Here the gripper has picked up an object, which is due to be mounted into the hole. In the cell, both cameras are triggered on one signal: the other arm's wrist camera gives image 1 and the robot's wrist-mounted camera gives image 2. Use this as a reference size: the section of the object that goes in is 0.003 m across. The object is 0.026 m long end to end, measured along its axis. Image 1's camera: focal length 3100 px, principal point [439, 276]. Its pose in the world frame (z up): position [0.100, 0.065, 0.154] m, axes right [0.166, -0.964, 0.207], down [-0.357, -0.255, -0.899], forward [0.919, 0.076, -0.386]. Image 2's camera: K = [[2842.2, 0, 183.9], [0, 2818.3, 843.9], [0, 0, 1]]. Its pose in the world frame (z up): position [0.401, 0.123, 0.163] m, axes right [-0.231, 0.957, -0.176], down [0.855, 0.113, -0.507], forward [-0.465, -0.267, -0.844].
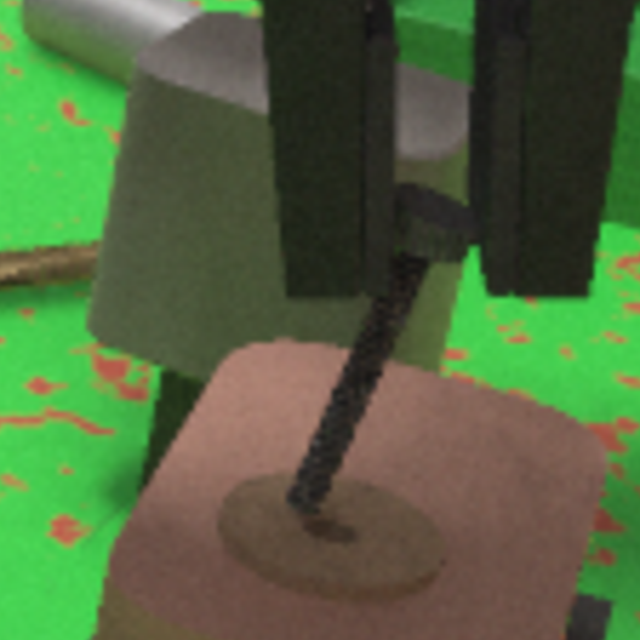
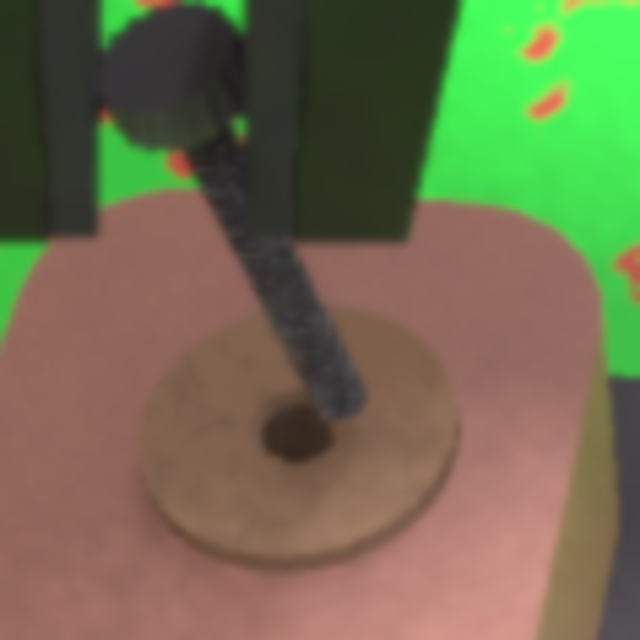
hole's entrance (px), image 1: [333, 527]
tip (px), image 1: [301, 505]
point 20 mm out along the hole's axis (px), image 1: [386, 291]
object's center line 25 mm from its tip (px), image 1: [428, 224]
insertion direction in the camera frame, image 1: [-0.21, 0.90, 0.39]
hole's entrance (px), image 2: [296, 426]
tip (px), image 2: [342, 403]
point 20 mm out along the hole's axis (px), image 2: [236, 165]
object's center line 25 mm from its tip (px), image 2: [175, 76]
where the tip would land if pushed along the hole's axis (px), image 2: [346, 420]
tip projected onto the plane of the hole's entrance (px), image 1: [298, 521]
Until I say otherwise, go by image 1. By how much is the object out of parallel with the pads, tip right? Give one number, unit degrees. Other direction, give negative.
-21
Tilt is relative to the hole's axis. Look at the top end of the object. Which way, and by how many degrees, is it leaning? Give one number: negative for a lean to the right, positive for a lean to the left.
-11°
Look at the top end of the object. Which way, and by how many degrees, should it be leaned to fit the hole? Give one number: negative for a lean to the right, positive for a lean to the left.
+11°
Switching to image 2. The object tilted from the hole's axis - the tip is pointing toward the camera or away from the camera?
toward
